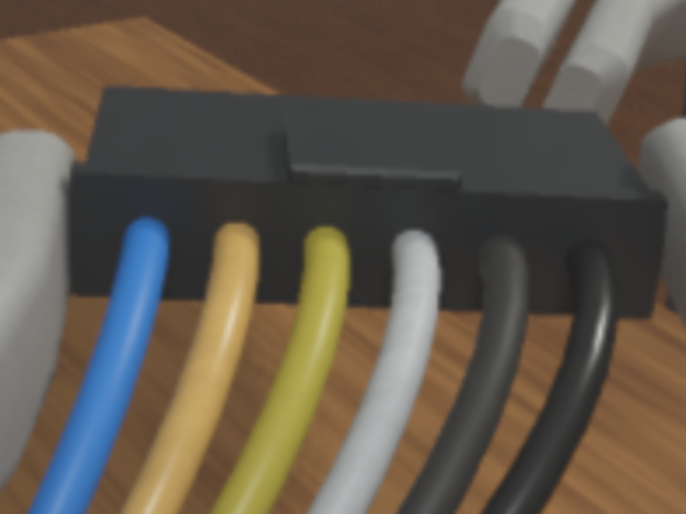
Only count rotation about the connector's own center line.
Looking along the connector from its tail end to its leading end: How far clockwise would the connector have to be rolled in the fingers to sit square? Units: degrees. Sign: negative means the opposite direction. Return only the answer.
-4
